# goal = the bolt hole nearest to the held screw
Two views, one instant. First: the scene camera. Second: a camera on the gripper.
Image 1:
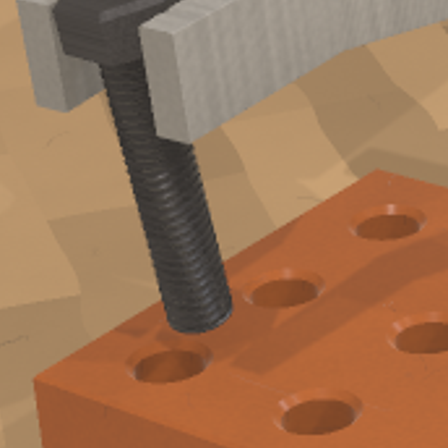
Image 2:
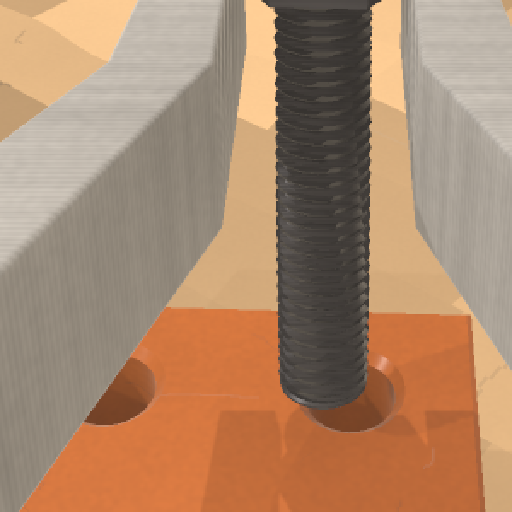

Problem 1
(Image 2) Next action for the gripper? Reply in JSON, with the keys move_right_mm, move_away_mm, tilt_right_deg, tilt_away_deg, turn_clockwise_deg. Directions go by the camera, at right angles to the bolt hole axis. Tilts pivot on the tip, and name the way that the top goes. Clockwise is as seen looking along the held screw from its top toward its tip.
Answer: {"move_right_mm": 2.5, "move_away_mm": 3.6, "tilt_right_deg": 0, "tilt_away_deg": -10, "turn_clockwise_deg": 0}
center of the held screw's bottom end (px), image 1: [201, 314]
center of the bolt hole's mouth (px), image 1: [168, 361]
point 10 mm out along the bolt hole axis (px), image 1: [159, 284]
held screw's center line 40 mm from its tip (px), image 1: [124, 19]
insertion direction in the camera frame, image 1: [0.03, 0.92, 0.38]
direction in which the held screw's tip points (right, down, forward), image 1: [0.12, 0.85, 0.51]
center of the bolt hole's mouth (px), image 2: [350, 389]
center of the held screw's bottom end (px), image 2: [323, 382]
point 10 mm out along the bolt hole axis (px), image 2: [350, 310]
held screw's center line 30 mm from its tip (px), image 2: [323, 75]
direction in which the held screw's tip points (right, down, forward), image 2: [0.00, 0.93, 0.37]
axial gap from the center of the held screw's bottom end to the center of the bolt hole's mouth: 4.9 mm
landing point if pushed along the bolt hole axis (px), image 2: [323, 420]
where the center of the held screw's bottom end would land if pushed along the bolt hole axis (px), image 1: [205, 352]
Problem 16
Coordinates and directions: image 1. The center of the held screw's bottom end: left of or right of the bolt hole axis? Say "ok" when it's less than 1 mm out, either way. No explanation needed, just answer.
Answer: right
